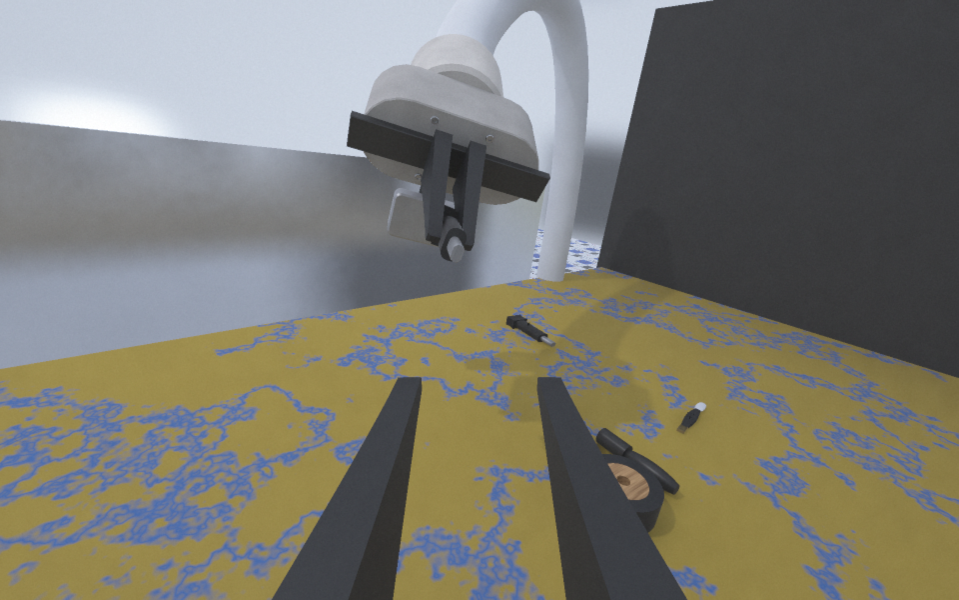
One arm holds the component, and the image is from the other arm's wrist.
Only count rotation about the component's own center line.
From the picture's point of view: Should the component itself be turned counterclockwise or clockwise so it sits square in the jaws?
counterclockwise
